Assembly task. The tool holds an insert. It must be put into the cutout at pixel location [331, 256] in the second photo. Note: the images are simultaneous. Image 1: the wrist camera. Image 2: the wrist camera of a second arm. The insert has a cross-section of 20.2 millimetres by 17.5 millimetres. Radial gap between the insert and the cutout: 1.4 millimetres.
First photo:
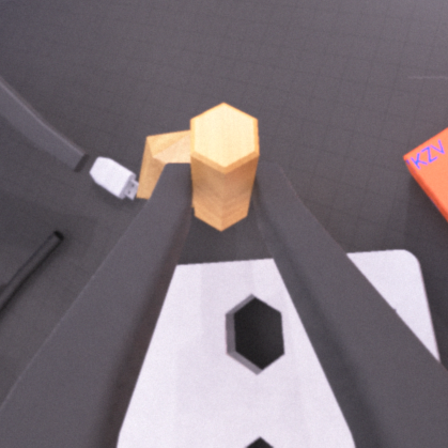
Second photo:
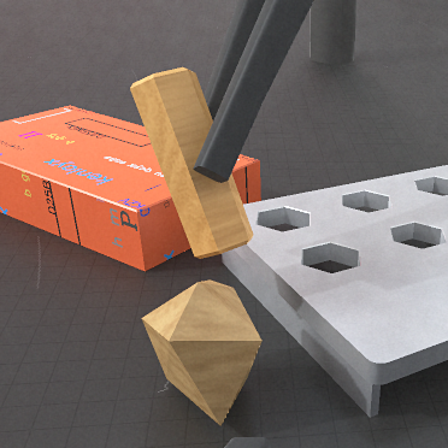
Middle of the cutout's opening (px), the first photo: [253, 333]
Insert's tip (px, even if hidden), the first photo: [220, 202]
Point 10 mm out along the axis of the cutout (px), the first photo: [241, 335]
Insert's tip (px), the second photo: [226, 249]
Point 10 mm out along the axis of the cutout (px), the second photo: [331, 231]
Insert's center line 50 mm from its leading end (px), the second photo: [166, 88]
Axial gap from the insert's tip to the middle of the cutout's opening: 14.5 mm
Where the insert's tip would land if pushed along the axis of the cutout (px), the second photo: [228, 289]
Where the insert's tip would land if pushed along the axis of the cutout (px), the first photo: [236, 208]

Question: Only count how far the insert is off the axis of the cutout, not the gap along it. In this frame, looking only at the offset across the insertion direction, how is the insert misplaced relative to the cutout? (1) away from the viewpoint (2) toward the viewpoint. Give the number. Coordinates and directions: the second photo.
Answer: 2

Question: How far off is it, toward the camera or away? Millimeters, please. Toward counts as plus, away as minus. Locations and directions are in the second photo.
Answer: +21.7 mm

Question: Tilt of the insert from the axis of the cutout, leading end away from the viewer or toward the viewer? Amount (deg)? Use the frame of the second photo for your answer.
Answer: Toward, 20.2 deg

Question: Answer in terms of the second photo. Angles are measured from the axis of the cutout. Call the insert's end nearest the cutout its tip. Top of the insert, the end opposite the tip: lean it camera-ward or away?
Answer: Camera-ward

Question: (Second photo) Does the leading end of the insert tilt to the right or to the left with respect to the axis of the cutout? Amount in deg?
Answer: Right, 18.4 deg

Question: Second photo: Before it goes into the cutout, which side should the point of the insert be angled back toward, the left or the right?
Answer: It should be angled back toward the left.

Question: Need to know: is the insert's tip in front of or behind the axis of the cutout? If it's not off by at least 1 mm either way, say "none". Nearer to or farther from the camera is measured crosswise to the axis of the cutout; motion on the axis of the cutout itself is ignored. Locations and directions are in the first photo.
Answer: Behind

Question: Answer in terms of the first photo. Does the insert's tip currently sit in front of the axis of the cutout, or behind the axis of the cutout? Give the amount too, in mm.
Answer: Behind, 10.1 mm
